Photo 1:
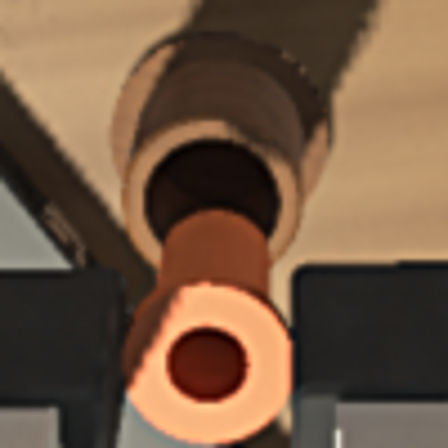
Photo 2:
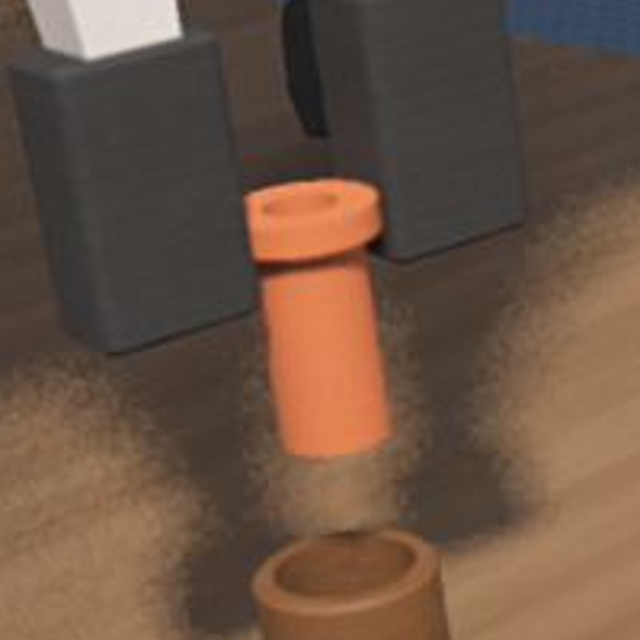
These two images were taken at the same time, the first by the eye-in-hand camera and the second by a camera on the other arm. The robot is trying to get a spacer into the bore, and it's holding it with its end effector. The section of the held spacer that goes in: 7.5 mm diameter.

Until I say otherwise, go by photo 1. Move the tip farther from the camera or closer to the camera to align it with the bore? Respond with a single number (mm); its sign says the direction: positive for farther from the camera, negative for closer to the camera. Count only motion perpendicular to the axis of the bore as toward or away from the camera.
-1
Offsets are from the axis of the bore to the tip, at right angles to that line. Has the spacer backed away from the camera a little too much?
Yes
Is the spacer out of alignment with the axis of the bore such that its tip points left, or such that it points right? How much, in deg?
0.2° left
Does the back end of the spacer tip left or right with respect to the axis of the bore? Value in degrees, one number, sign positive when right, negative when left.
0.2
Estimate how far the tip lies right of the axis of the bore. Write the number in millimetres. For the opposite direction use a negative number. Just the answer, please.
1
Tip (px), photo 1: [216, 264]
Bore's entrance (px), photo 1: [211, 203]
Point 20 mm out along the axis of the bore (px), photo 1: [200, 312]
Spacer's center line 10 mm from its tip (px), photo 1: [211, 323]
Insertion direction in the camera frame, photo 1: [0.07, -0.25, 0.97]
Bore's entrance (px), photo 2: [344, 566]
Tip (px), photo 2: [336, 433]
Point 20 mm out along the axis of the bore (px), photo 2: [299, 295]
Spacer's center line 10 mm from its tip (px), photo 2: [313, 295]
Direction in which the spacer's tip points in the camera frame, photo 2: [0.09, 0.90, 0.42]
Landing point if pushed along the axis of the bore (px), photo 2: [357, 566]
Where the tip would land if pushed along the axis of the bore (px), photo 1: [221, 212]
